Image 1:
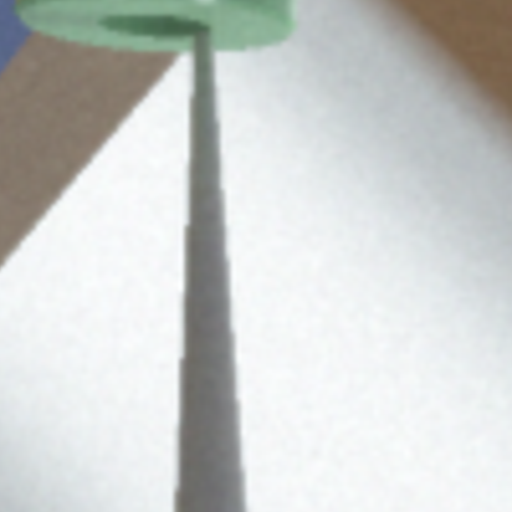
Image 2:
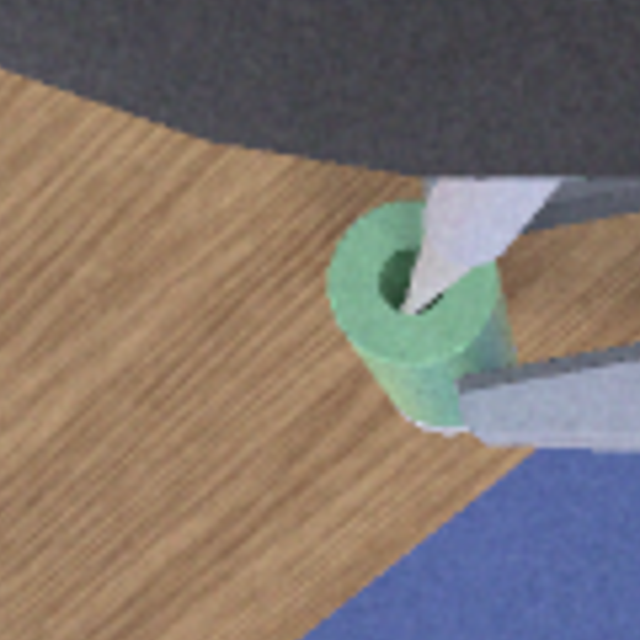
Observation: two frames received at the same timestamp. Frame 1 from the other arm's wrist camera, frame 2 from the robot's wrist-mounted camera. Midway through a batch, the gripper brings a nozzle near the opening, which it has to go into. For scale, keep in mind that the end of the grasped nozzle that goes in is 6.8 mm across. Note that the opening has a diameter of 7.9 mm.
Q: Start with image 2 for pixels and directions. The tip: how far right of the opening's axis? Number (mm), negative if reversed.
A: -0.2

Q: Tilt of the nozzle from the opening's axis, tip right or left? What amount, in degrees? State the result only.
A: 10.7 degrees left

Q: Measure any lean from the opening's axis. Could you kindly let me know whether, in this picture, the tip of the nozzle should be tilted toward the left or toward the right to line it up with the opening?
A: The tip should be tilted toward the right.

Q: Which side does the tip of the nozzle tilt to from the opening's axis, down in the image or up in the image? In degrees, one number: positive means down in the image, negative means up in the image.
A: -2.3

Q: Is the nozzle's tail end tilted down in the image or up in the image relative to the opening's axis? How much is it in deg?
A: 2.3 degrees down

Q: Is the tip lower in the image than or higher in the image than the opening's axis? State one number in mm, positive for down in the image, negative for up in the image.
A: 3.4
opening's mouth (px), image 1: (154, 26)
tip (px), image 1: (202, 35)
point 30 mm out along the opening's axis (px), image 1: (126, 475)
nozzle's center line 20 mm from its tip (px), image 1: (207, 320)
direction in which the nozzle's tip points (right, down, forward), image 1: [-0.01, -0.91, 0.41]
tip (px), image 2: (409, 309)
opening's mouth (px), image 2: (412, 280)
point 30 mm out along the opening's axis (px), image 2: (385, 221)
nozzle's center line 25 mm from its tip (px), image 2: (433, 275)
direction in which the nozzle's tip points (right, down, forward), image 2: [-0.16, 0.17, 0.97]
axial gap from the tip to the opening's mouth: 0.3 mm
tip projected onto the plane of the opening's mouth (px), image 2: (409, 310)
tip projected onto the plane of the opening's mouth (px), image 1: (203, 31)

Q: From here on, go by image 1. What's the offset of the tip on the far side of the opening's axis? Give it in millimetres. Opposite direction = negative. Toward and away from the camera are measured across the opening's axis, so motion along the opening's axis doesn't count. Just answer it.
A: 0.7

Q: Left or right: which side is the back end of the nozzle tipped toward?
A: Right

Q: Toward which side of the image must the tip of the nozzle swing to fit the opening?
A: Right
